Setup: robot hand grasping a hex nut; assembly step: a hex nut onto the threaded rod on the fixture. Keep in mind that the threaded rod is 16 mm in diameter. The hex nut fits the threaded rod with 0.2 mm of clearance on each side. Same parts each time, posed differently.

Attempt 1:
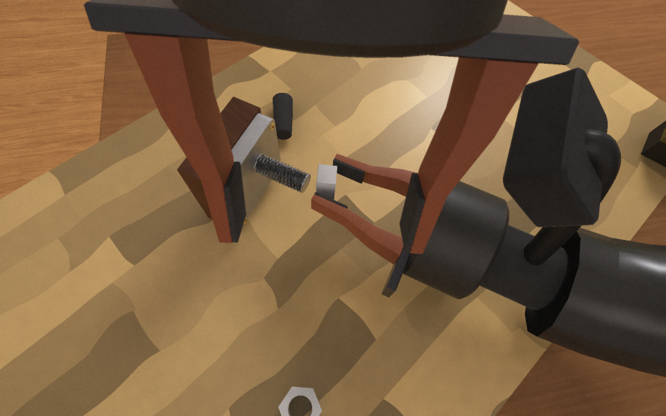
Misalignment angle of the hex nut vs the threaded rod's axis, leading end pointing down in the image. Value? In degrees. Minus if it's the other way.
18
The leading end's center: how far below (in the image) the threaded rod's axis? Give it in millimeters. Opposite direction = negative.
-5
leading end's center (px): [317, 181]
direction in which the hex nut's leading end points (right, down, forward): [-1.00, -0.10, -0.02]

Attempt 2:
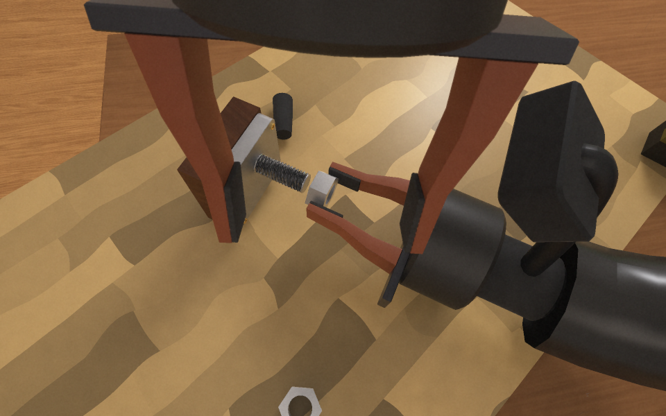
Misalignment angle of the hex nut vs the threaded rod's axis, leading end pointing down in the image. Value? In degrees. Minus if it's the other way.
0
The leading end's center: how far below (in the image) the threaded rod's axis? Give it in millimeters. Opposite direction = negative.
0
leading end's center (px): [313, 187]
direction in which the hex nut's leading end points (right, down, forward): [-0.90, -0.41, 0.14]

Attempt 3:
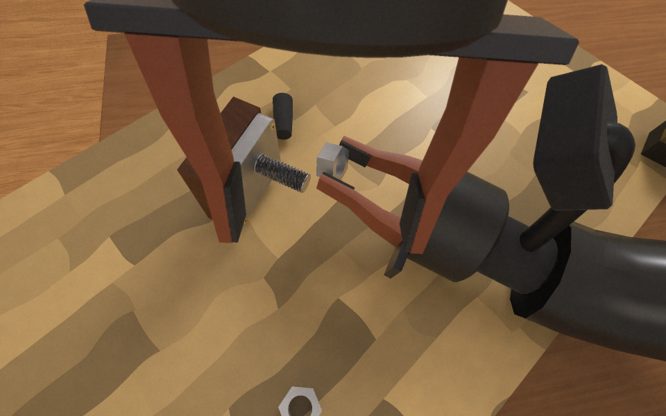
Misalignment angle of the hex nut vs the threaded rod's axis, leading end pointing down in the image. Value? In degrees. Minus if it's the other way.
7
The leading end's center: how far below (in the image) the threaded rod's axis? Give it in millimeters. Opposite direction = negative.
-21
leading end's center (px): [324, 160]
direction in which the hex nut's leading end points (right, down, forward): [-0.89, -0.28, 0.37]
